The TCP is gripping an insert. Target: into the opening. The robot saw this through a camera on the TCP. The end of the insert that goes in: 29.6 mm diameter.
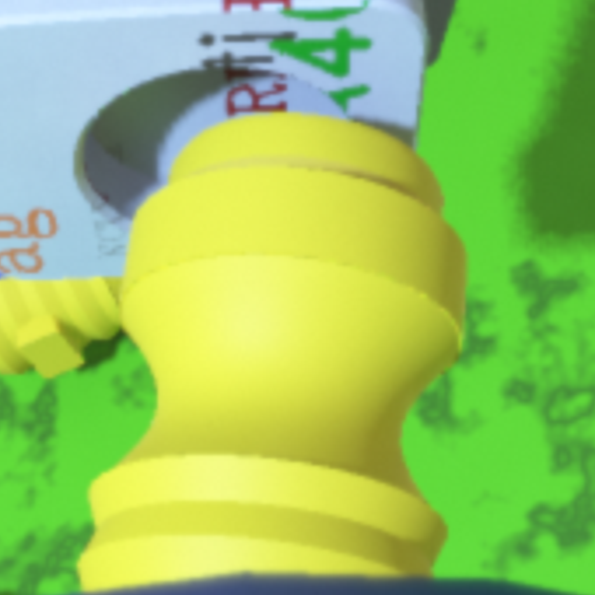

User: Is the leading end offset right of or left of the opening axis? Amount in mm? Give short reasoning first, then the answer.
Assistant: Leading end at [307, 182], opening at [219, 164]
Gap along the axis ≈ 3.2 mm
Pushed straight in, it lands at [305, 159]
Its miss has a component of 85.6 px right
Scale that way ≈ 9.23 px/mm
Offset = 85.6 / 9.23 = 9.3 mm
Answer: Right, 9.3 mm
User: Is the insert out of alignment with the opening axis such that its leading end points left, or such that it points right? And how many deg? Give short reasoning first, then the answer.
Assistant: Leading end at [307, 182]
30 mm back along its center line: [276, 443]
If it were straight, that would be at [327, 426]
The difference has a component of 51.2 px left
At about 10.14 px/mm, that's 51.2 / 10.14 = 5.0 mm
Its rear end leans asin(5.0 / 30) = 10° that way, so its leading end points right
Answer: Right, 10°
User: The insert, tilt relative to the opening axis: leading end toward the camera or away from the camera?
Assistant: Toward
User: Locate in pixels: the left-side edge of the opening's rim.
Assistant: [83, 174]
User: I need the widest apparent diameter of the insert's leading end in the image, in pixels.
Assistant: 261 px
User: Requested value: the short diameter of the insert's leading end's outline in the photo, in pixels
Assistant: 128 px
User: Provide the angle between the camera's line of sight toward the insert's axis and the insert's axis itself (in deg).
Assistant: 60°
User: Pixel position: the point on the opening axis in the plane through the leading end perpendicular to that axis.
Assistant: [220, 187]
